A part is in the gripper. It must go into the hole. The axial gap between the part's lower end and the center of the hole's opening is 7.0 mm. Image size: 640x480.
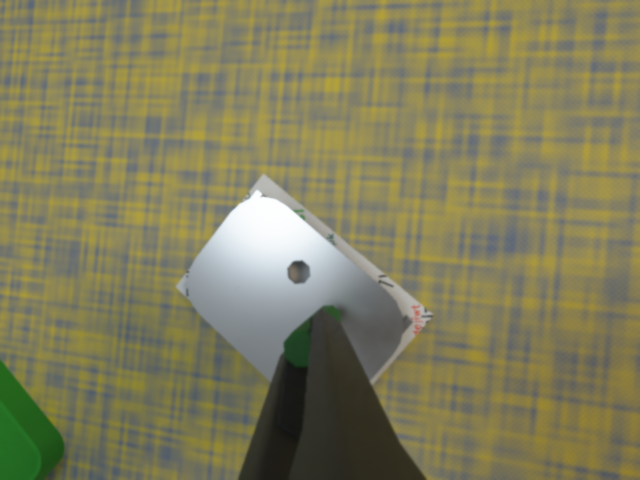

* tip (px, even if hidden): (329, 317)
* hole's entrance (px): (298, 272)
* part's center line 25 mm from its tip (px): (318, 329)
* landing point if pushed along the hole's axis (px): (331, 314)

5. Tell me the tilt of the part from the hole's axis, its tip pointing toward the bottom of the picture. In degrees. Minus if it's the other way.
0

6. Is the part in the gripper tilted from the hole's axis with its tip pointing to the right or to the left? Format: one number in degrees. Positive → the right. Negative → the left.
0

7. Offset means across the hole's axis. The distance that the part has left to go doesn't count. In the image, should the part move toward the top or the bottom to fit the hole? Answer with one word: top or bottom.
top

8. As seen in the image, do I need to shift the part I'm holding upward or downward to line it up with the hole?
upward
